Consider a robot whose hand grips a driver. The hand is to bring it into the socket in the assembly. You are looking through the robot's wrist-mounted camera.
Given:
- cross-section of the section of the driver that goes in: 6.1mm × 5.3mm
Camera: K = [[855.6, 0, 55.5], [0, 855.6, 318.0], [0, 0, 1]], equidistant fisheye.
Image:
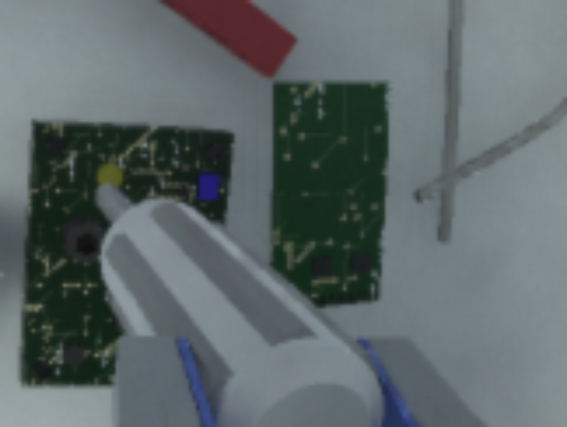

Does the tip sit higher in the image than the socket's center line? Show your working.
Tip at (106, 195), socket at (87, 244)
Gap along the axis ≈ 25.0 mm
Pushed straight in, it lands at (85, 175)
Its miss has a component of 69.1 px toward the top of the picture
Scale that way ≈ 3.78 px/mm
Offset = 69.1 / 3.78 = 18.3 mm
Final answer: yes

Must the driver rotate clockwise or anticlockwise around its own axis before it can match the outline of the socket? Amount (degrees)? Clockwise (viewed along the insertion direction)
Can't tell exactly from this view: somewhere between 7° clockwise and 29° anticlockwise. A closer look or another angle would help.

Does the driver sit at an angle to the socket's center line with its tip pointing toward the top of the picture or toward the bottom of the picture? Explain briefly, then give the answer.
Tip at (106, 195)
50 mm back along its center line: (164, 263)
If it were straight, that would be at (170, 254)
The difference has a component of 9.1 px toward the bottom of the picture
At about 5.57 px/mm, that's 9.1 / 5.57 = 1.6 mm
Its tail end leans asin(1.6 / 50) = 2° that way, so its tip points toward the top of the picture
Final answer: up

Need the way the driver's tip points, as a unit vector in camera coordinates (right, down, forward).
[-0.14, -0.37, 0.92]

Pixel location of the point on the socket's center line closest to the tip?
(108, 271)
